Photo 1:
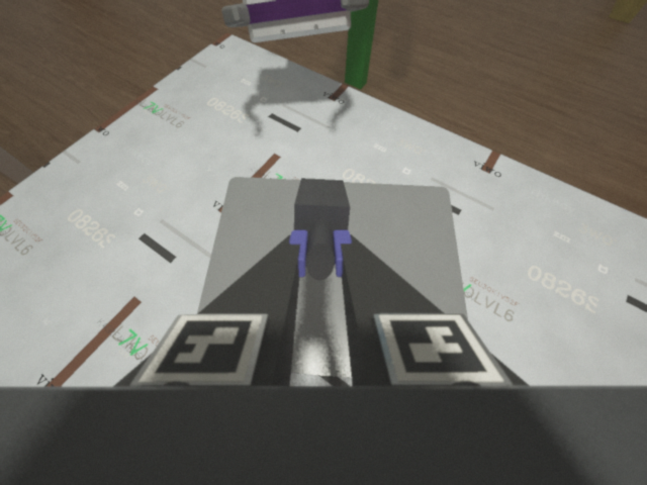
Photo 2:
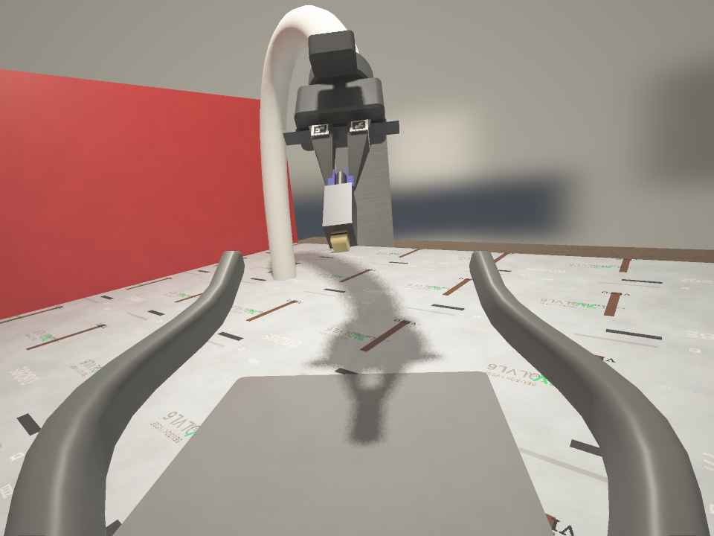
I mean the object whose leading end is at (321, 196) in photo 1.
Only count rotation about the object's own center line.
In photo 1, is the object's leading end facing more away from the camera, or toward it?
away
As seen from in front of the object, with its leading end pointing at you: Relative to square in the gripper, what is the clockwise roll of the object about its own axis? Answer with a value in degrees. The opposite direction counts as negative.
-3.1
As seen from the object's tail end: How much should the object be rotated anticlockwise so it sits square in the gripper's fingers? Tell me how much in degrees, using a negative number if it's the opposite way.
3.1
